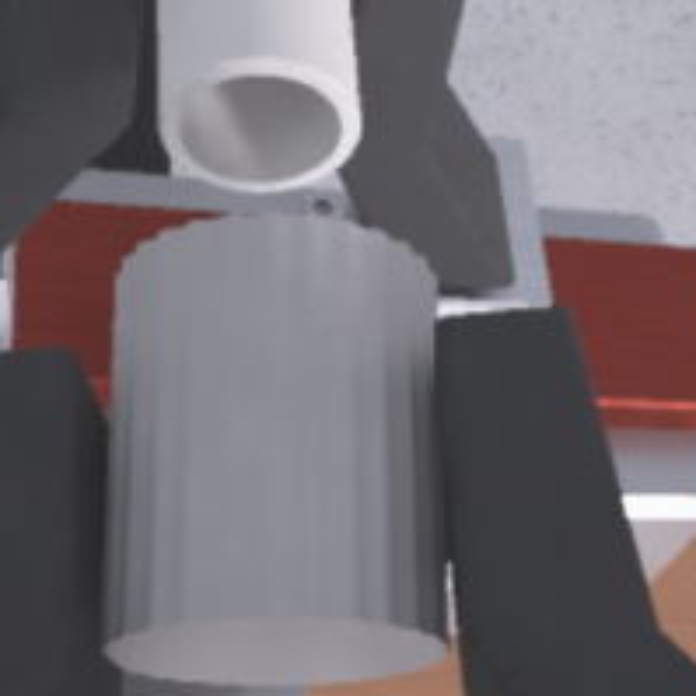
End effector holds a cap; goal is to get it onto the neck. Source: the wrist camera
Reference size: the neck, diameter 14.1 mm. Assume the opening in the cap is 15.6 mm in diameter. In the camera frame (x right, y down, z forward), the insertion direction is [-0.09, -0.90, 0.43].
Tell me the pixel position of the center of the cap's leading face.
[279, 291]
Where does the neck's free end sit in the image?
[261, 131]
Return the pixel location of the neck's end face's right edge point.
[360, 128]
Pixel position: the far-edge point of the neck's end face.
[264, 193]
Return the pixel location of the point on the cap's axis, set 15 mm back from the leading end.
[278, 505]
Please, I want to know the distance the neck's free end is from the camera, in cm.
10.1 cm
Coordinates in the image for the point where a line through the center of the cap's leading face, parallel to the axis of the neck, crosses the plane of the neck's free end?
[270, 134]
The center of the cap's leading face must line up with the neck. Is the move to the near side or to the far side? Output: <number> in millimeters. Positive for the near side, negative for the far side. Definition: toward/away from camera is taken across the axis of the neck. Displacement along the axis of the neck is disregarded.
0.3
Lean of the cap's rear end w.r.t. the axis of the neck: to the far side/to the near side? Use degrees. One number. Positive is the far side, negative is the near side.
7
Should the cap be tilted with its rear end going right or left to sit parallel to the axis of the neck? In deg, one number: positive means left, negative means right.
-3
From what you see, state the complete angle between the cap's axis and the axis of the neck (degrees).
8
